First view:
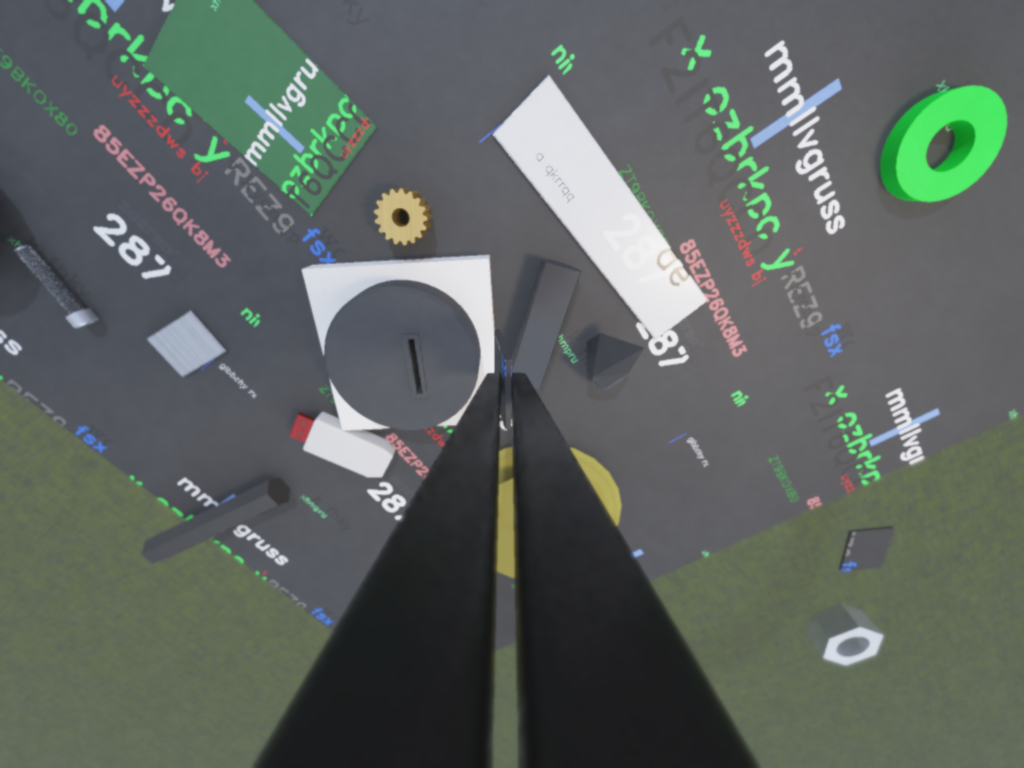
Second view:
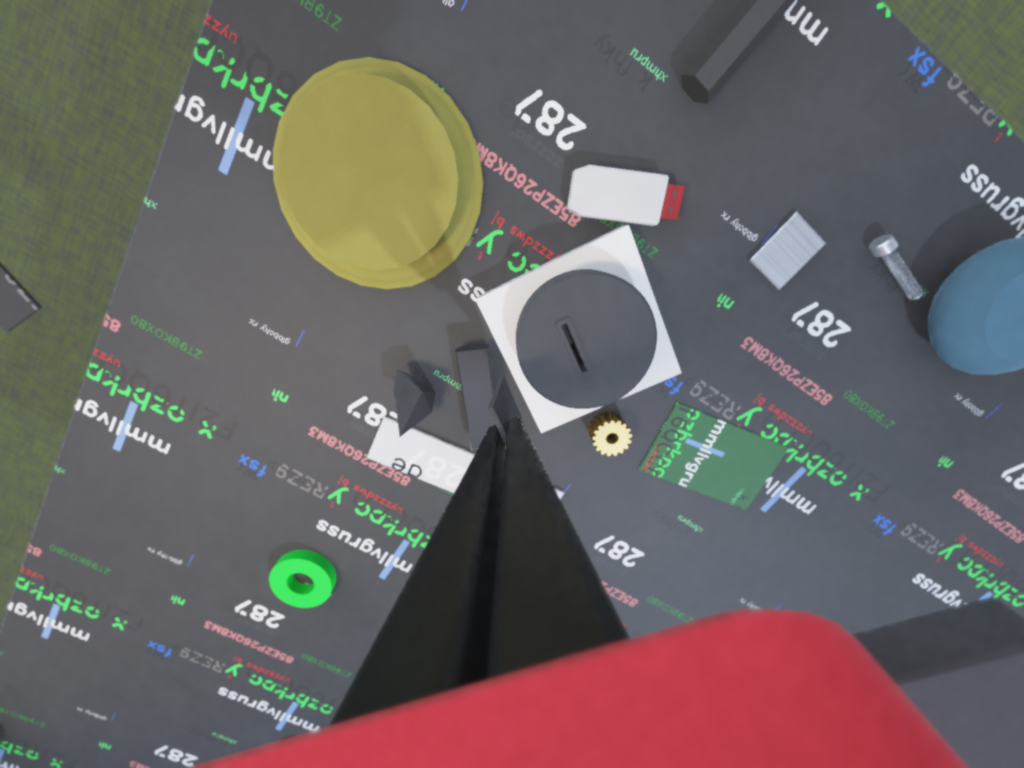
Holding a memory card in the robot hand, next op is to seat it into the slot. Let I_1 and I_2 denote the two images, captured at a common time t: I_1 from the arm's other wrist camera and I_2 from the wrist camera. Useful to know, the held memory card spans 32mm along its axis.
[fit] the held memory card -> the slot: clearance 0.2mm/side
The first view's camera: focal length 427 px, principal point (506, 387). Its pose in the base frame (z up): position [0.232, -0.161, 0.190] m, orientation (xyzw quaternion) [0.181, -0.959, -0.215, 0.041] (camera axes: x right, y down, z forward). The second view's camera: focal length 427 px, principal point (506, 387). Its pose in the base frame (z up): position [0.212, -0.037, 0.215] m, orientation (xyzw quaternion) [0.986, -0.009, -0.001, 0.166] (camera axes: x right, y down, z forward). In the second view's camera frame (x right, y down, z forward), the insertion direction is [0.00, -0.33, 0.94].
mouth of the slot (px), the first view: (415, 367)
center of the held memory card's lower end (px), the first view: (496, 359)
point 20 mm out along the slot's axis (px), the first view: (404, 388)
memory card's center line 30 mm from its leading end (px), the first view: (507, 393)
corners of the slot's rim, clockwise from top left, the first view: (407, 339), (413, 339), (422, 393), (416, 394)
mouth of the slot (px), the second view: (574, 348)
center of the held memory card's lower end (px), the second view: (512, 399)
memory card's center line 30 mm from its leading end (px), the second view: (503, 431)
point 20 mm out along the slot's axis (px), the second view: (582, 360)
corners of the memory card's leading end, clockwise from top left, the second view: (499, 376), (504, 375), (524, 422), (519, 423)
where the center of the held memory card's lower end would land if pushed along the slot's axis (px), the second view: (511, 391)
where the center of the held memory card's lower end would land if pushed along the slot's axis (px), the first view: (497, 349)
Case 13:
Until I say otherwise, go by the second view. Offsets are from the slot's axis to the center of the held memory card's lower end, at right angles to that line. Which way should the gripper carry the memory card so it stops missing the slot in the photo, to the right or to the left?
It should carry it to the right.
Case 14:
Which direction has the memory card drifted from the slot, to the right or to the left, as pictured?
It has drifted to the left.
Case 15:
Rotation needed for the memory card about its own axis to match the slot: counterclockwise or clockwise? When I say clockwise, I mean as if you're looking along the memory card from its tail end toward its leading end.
counterclockwise
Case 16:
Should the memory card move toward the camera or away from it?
toward
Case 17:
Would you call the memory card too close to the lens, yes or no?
No
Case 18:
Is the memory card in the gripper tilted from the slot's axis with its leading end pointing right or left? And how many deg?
right, 7.5 degrees
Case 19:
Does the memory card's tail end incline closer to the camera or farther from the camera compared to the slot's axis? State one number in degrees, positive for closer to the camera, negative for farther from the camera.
-1.3
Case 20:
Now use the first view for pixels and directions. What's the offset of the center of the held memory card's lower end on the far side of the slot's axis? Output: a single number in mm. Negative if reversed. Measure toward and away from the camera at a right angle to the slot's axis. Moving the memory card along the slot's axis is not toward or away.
-18.1
